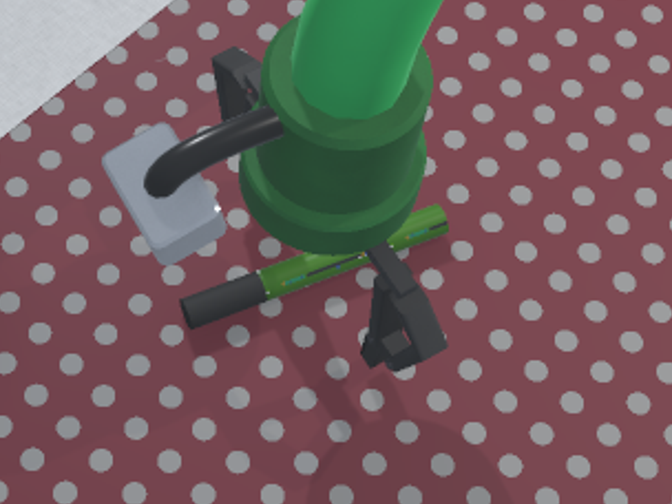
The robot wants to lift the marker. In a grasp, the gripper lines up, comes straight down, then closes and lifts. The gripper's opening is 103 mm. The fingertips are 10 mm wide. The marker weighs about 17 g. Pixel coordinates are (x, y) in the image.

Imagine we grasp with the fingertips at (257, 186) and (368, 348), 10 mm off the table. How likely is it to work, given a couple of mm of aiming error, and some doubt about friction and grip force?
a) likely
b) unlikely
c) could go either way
c
